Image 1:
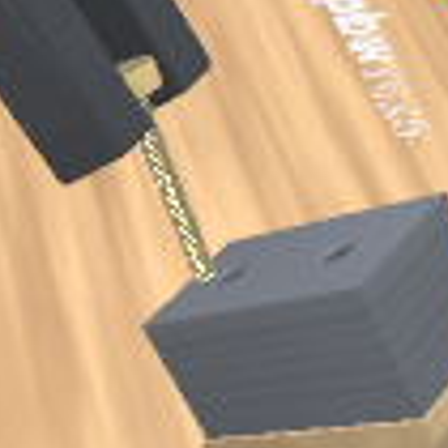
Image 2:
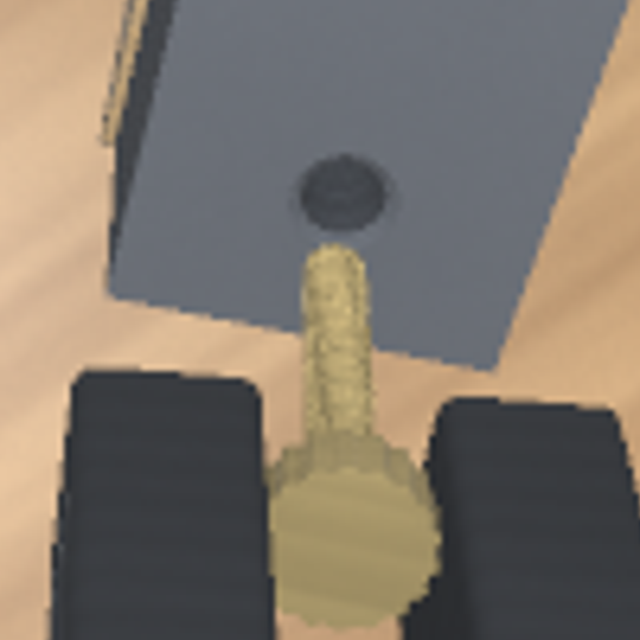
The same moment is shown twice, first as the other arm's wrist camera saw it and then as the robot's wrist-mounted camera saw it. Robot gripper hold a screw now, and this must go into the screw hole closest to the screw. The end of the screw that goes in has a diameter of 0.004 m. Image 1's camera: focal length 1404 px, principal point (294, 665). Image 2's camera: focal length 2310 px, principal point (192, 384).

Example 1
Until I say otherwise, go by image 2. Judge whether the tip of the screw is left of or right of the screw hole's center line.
Left

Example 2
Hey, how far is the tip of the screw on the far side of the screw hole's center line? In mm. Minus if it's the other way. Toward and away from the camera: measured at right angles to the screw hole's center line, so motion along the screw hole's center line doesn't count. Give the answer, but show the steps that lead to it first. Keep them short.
Image 2: leading end at (334, 271), screw hole at (344, 203)
Image 1: leading end at (205, 276), screw hole at (228, 274)
Let g be the gap along the axis, d the offset away from image 2's camera, and s the offset to the right in image 2
s ≈ -1.0 mm
In image 2 it looks 4.1 mm out along the axis: 0.5 g + 0.87 d + 0.01 s = 4.1
In image 1 it looks 1.5 mm out along the axis: 0.96 g + 0.13 d - 0.25 s = 1.5
Solving: g = 0.7 mm, d = 4.3 mm
Final answer: 4.3

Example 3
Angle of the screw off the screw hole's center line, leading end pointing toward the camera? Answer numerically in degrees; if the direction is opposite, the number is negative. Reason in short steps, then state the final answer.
Leading end at (334, 271)
30 mm back along its center line: (343, 515)
If it were straight, that would be at (360, 572)
The difference has a component of 56.2 px toward the camera
At about 15.32 px/mm, that's 56.2 / 15.32 = 3.7 mm
Its back end leans asin(3.7 / 30) = 7° that way, so its leading end points away from the camera
Final answer: -7
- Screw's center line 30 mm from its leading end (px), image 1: (131, 92)
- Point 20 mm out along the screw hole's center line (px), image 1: (167, 159)
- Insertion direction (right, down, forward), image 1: [0.44, 0.73, 0.52]
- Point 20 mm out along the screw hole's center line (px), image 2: (361, 385)
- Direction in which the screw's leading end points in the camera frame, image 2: [0.04, -0.46, 0.89]
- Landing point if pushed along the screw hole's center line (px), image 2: (333, 266)
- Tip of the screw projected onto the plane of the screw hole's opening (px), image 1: (207, 280)

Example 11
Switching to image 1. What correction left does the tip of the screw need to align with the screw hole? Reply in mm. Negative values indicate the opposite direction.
-3.4

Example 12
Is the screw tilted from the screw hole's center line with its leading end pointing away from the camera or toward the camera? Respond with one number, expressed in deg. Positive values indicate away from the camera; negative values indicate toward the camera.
2

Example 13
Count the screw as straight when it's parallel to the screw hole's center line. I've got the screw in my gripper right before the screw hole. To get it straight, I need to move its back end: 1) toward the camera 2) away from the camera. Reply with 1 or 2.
2
